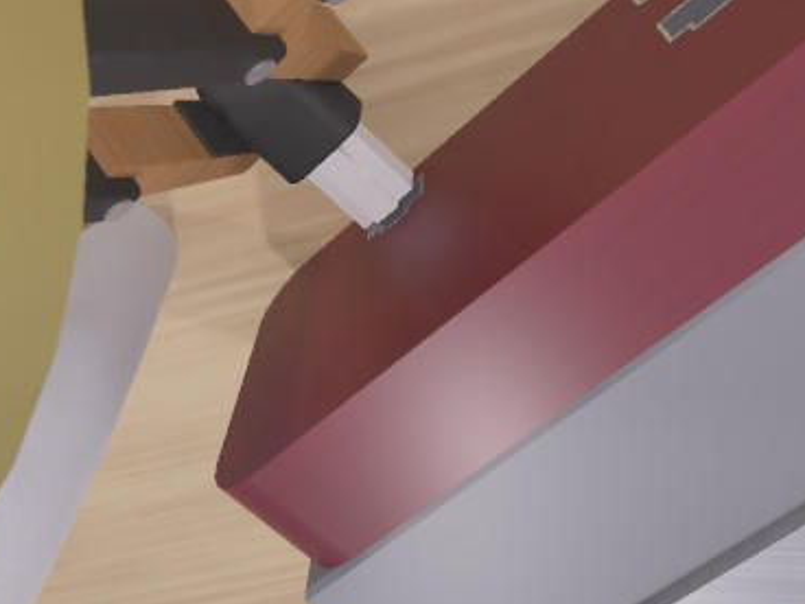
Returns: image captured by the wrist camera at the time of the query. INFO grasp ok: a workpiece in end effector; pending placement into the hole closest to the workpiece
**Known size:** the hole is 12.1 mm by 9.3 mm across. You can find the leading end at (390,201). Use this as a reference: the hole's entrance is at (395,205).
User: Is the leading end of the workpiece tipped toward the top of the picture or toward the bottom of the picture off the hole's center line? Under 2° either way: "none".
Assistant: none

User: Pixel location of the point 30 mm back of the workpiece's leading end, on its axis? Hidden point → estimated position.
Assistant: (264,84)

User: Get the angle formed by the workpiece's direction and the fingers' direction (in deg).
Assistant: 64°

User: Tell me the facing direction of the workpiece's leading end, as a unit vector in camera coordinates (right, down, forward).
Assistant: [0.70, 0.67, 0.24]

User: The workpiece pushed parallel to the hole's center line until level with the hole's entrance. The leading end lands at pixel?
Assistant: (395,206)

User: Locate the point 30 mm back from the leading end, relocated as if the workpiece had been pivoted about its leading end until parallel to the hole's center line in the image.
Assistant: (265,84)

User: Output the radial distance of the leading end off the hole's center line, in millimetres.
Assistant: 0.2 mm
